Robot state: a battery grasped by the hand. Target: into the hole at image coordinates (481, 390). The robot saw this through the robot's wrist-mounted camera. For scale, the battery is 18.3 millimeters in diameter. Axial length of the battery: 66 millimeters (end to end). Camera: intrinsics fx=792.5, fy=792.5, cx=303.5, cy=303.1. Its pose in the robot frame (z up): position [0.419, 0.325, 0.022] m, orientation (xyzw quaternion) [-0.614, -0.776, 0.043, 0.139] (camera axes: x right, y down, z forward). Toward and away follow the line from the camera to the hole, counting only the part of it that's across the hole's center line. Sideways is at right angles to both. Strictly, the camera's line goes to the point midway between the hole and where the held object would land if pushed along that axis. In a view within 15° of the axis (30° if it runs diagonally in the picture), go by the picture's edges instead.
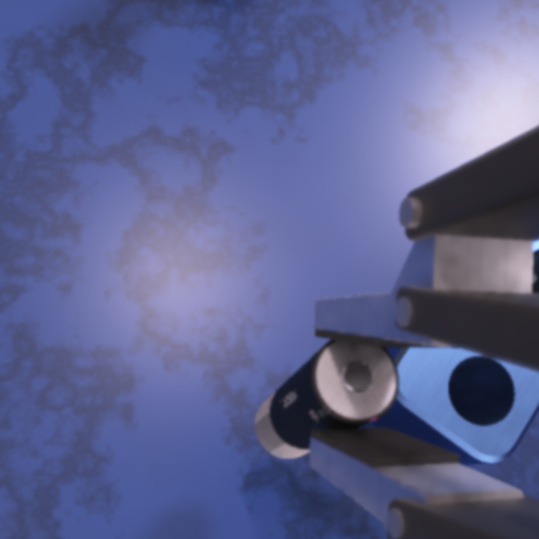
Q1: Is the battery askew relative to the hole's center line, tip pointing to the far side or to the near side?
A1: near side
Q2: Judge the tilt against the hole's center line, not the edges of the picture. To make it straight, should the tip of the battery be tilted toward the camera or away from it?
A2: The tip should be tilted 5° away from the camera.
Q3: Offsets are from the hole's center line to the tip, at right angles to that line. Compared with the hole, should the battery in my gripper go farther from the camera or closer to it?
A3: It should go farther from the camera.
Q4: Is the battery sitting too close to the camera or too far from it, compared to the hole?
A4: Too close
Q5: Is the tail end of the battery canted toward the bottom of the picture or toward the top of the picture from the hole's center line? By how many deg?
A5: up, 1°
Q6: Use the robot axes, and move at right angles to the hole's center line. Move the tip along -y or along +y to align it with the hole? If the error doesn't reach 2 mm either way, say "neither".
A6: +y
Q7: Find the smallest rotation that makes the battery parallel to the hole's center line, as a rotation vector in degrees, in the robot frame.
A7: [3, 4, 0]
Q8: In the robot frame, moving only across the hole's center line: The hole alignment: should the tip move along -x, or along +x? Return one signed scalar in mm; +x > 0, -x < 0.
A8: -23
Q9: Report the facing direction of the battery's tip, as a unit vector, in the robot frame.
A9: [0.07, -0.06, -1.00]
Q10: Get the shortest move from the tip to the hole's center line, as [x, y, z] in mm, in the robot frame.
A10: [-23.0, 54.0, 0.0]
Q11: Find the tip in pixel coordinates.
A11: (287, 425)
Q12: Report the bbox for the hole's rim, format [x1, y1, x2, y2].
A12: [448, 355, 515, 426]
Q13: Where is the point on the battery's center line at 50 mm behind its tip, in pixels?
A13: (336, 391)
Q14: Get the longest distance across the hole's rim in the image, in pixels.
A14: 72 px
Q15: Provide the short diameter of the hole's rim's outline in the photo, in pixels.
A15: 65 px
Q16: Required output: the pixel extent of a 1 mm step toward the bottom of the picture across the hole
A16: 3.5
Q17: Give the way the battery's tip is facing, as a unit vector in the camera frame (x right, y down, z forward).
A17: [-0.23, 0.29, 0.93]
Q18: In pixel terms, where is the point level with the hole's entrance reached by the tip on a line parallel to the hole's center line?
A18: (286, 425)
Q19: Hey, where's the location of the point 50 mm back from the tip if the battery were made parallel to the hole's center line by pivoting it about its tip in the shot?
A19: (320, 404)
